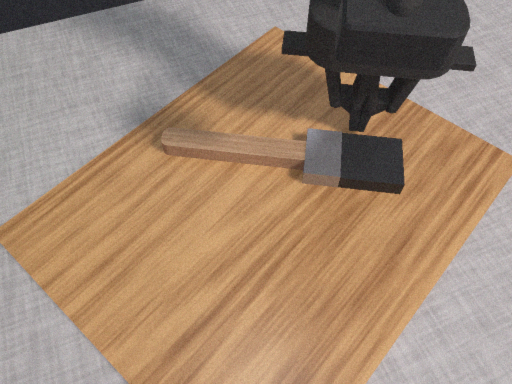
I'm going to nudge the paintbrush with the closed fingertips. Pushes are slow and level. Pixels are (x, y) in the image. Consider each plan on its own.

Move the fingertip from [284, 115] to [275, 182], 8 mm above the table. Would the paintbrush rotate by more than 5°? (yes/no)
yes

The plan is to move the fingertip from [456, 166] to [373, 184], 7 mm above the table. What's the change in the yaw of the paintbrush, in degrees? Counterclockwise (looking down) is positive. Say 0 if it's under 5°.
-7

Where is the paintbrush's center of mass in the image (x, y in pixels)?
[302, 155]

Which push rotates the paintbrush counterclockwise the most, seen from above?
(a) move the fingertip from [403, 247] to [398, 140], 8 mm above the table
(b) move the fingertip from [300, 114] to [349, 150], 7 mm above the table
(a)

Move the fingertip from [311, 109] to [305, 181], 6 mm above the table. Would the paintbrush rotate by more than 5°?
Yes.

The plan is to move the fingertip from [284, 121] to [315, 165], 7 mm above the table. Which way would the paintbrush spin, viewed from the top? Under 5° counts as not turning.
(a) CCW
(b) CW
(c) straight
c

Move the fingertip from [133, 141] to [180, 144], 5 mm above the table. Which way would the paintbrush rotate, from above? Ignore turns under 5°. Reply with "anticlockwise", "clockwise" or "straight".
straight

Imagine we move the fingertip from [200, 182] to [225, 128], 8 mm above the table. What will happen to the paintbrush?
It slides, and turns clockwise by about 20° (seen from above).

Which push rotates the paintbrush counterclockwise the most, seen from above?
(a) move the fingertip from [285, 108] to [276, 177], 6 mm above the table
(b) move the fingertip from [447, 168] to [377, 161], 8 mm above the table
(a)
